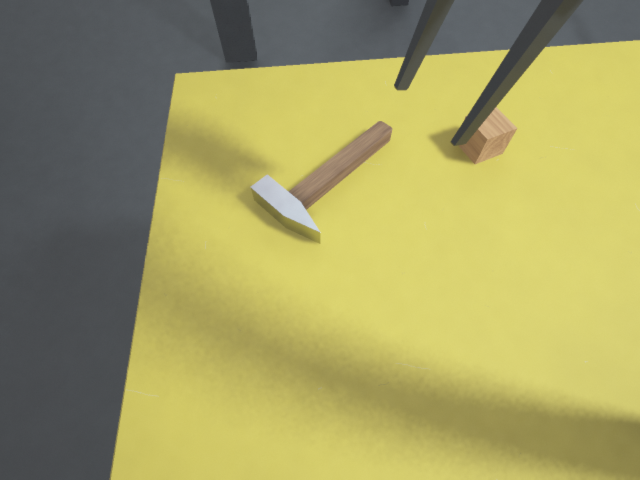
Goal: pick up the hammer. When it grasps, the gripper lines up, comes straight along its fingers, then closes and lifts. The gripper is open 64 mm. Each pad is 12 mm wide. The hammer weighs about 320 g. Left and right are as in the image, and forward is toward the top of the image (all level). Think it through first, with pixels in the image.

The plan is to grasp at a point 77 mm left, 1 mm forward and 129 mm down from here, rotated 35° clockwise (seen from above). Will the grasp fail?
Open fingertips: (321, 238) and (327, 188)
Their height above the table: 0 mm
Way in: a finger hits the hammer at (335, 176).
Answer: Yes
